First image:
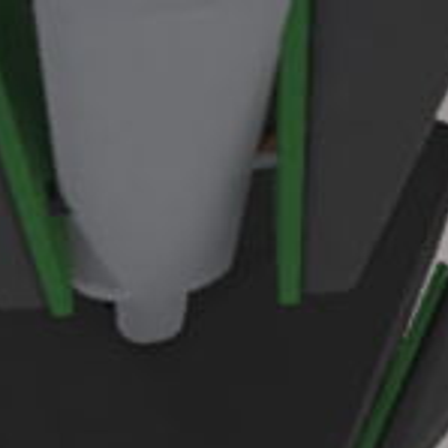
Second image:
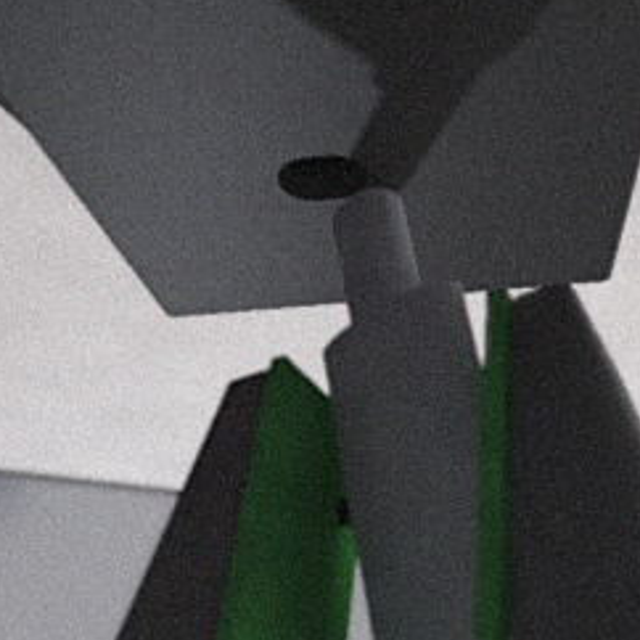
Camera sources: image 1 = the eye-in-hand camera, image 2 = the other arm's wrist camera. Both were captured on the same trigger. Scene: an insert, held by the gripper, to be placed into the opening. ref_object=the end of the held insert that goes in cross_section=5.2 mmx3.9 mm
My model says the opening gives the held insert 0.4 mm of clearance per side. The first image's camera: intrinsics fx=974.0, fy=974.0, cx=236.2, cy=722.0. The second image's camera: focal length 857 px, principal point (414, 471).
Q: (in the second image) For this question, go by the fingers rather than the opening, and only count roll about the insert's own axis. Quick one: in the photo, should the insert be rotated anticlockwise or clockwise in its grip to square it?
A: It should be rotated clockwise in its grip.
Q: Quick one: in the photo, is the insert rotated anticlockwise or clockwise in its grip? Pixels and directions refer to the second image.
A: It's rotated anticlockwise in its grip.
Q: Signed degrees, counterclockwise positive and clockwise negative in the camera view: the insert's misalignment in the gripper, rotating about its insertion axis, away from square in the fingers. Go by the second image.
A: 9°
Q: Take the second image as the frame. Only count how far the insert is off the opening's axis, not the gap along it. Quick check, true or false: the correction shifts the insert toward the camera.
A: True
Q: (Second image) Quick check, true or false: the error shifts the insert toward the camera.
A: False
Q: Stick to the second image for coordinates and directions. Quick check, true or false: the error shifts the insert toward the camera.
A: False
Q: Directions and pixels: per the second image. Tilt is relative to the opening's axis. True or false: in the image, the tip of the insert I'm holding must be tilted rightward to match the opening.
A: True
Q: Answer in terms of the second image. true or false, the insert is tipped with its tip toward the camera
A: false
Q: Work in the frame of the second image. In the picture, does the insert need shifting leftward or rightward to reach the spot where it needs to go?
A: It needs shifting leftward.
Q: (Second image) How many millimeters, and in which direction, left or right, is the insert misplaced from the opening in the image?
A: 2.8 mm, right
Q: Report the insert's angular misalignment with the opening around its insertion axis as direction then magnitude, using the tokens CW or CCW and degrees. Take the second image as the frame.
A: CCW 33
